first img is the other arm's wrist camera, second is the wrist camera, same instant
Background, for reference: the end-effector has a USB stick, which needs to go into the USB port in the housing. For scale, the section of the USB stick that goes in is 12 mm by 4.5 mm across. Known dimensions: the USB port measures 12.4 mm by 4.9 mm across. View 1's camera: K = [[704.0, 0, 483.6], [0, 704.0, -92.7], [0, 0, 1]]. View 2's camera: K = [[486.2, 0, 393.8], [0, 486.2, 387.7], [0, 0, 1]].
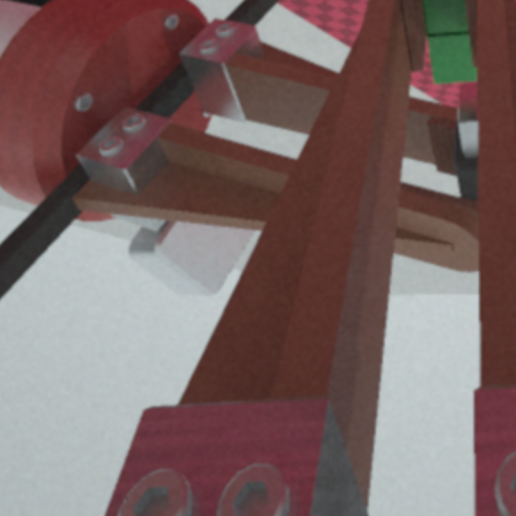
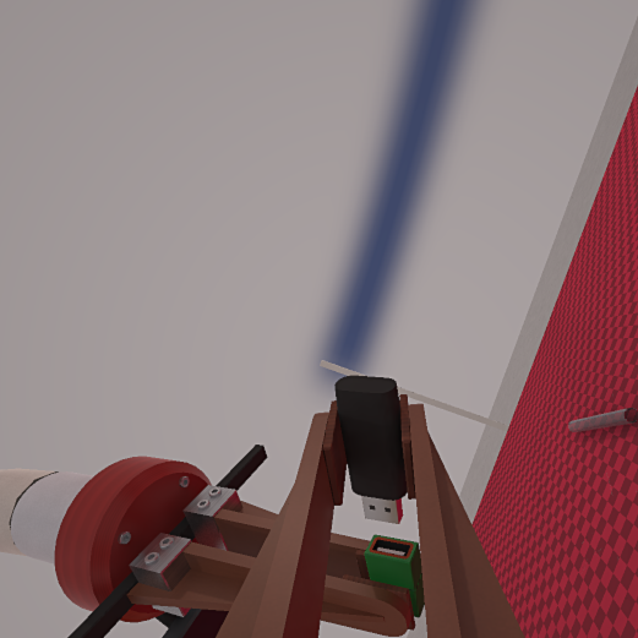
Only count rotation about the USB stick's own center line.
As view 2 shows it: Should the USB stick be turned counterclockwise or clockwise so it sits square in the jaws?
counterclockwise

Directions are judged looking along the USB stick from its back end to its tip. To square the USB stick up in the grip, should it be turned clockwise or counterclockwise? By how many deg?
counterclockwise, 20 deg
